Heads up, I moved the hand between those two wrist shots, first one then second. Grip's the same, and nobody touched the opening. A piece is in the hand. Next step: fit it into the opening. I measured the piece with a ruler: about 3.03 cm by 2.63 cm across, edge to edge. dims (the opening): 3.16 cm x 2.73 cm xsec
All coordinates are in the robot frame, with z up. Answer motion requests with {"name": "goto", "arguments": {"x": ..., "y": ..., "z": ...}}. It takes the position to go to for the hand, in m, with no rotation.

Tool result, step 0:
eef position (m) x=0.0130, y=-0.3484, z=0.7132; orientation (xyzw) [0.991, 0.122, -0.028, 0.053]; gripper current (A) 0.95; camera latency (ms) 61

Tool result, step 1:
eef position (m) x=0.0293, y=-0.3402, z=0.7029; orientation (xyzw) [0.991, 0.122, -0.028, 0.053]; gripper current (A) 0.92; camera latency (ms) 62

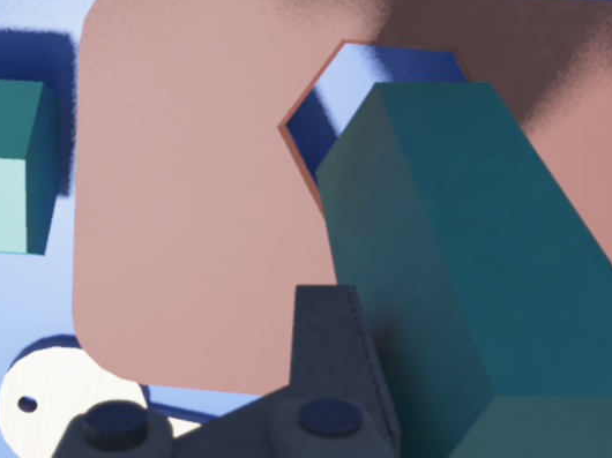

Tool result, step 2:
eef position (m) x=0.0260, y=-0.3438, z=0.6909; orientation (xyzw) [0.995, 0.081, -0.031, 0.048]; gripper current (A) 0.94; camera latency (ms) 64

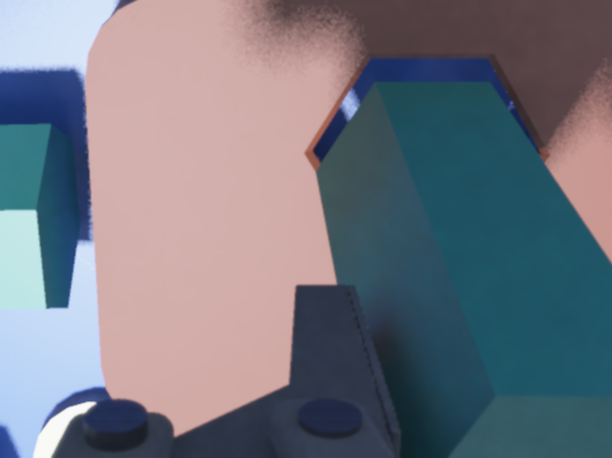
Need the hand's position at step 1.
x=0.0293, y=-0.3402, z=0.7029
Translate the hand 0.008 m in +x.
{"name": "goto", "arguments": {"x": 0.0340, "y": -0.3438, "z": 0.6909}}
